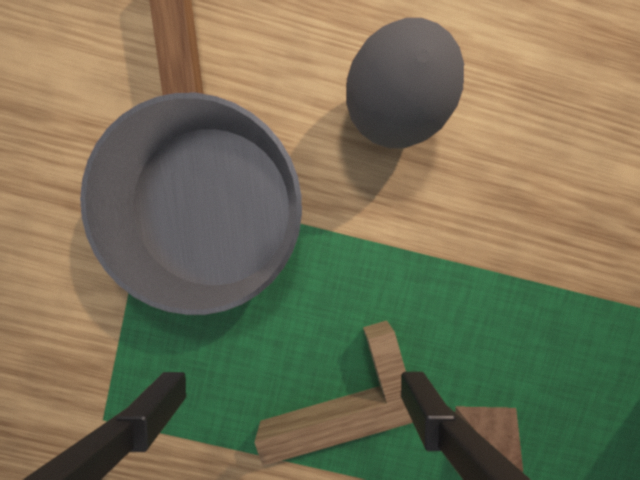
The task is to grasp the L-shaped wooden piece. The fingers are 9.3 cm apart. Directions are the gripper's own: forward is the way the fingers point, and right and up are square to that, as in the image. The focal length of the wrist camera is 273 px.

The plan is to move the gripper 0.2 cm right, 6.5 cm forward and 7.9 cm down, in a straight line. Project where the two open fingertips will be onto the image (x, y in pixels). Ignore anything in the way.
[238, 438] and [372, 437]

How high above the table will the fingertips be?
4.1 cm

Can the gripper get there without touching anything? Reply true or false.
true

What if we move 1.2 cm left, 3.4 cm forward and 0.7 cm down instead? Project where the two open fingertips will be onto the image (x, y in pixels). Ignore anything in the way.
[195, 359] and [361, 359]

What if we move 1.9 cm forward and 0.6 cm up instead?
[204, 351] and [389, 351]

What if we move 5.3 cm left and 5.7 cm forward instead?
[145, 331] and [291, 332]

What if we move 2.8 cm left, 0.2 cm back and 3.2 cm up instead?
[114, 314] and [337, 314]

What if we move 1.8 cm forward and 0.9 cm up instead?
[203, 345] and [389, 345]

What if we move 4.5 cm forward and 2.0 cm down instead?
[223, 371] and [377, 371]

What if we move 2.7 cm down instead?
[188, 444] and [398, 443]
